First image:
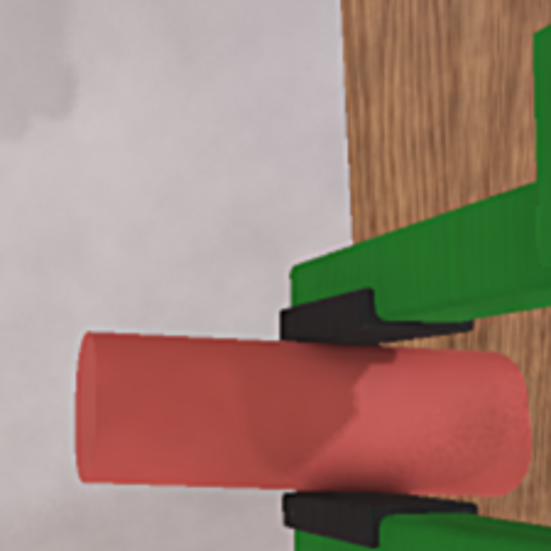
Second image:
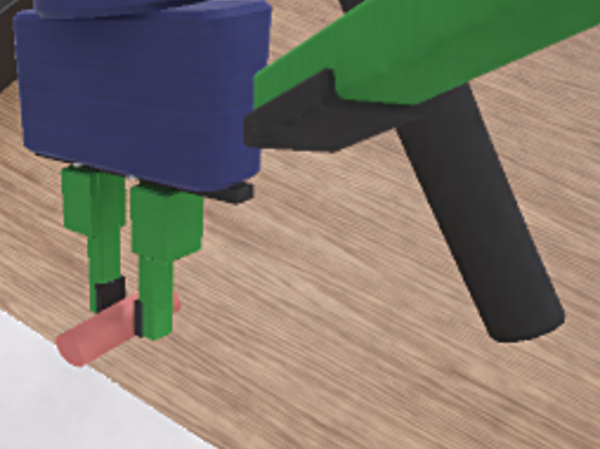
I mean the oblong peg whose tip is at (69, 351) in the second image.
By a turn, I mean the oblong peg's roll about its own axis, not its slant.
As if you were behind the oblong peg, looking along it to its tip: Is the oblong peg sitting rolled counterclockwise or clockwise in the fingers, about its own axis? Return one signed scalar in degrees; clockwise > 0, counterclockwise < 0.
8
